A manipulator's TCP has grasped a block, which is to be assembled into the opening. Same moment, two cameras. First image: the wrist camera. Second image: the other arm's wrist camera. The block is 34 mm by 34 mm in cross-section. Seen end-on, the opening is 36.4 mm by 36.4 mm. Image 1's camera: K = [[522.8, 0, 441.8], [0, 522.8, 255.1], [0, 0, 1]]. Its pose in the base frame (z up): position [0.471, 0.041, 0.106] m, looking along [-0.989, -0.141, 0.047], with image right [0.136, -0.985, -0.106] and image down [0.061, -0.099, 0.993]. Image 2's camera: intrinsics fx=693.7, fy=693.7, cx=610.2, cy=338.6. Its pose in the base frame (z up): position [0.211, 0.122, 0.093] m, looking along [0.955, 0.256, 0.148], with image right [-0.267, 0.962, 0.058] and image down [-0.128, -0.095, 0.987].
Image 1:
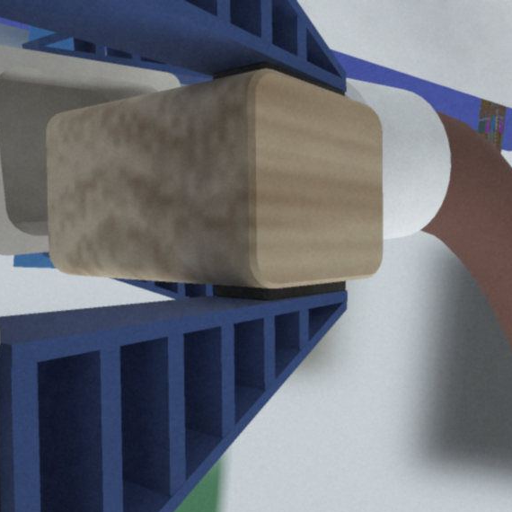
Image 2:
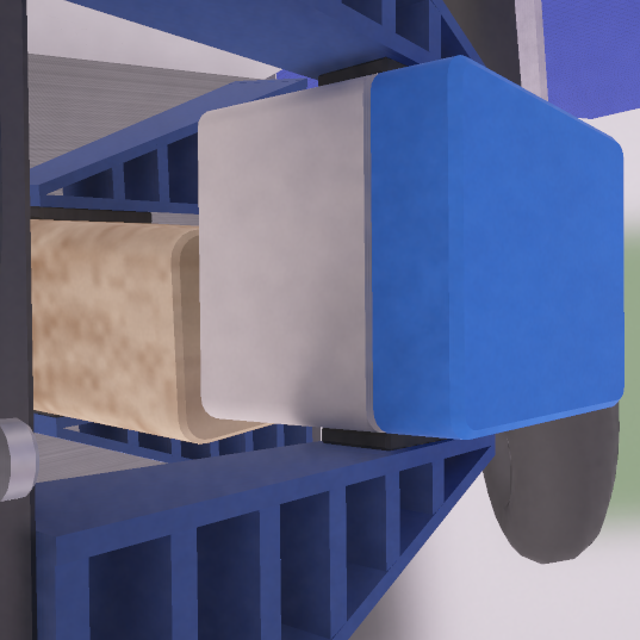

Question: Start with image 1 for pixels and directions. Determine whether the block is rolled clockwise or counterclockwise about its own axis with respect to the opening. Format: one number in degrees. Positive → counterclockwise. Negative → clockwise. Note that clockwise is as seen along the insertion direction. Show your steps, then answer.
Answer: Across its tip, its midline runs from (128, 127) to (131, 268)
Matched to the opening, that would run from (121, 126) to (138, 268)
So it's rolled about 6° clockwise
=> -6
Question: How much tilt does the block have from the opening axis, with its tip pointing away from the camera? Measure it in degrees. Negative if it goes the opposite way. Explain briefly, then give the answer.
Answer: Tip at (130, 198)
50 mm back along its center line: (290, 188)
If it were straight, that would be at (269, 216)
The difference has a component of 21.2 px farther from the camera
At about 4.52 px/mm, that's 21.2 / 4.52 = 4.7 mm
Its back end leans asin(4.7 / 50) = 5° that way, so its tip points closer to the camera
=> -5
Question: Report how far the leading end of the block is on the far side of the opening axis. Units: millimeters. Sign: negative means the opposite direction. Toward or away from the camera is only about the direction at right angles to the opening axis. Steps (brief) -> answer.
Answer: Image 1: tip at (130, 198), opening at (95, 155)
Image 2: tip at (270, 330), opening at (327, 274)
Let g be the gap along the axis, d the offset away from image 1's camera, and s the offset downward in image 1
s ≈ 9.2 mm
In image 1 it looks 6.1 mm out along the axis: 0.38 g + 0.92 d - 0.07 s = 6.1
In image 2 it looks 10.1 mm out along the axis: 0.66 g + 0.75 d + 0.02 s = 10.1
Solving: g = 12.6 mm, d = 2.1 mm
=> 2.1
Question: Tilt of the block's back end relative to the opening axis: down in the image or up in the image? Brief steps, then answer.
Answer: Tip at (130, 198)
50 mm back along its center line: (290, 188)
If it were straight, that would be at (269, 216)
The difference has a component of 28.5 px up in the image
At about 5.55 px/mm, that's 28.5 / 5.55 = 5.1 mm
Its back end leans asin(5.1 / 50) = 6° that way, so its tip points down in the image
=> Up
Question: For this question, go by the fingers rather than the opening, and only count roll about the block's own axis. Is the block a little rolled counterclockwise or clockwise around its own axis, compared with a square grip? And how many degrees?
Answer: 0°
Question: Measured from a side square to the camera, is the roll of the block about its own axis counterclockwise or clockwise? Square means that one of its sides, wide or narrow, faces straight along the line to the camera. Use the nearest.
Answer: Clockwise
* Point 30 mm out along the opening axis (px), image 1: (162, 158)
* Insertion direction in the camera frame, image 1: [-0.82, -0.12, 0.55]
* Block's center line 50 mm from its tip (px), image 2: (78, 307)
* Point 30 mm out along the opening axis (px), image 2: (212, 280)
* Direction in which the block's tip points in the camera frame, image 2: [0.93, 0.10, -0.35]
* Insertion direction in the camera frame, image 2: [0.89, 0.00, -0.45]
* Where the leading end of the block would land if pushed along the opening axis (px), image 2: (322, 330)
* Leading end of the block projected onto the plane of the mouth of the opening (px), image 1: (104, 195)
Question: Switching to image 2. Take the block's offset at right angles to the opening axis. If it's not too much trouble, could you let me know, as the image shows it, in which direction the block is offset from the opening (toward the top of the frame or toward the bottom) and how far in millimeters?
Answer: Toward the bottom of the frame, 9.3 mm
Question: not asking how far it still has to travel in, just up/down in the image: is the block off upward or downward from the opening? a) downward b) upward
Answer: a
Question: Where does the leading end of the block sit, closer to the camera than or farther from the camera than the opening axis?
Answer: Closer
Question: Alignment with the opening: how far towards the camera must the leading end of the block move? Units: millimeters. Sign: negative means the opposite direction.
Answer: -1.8
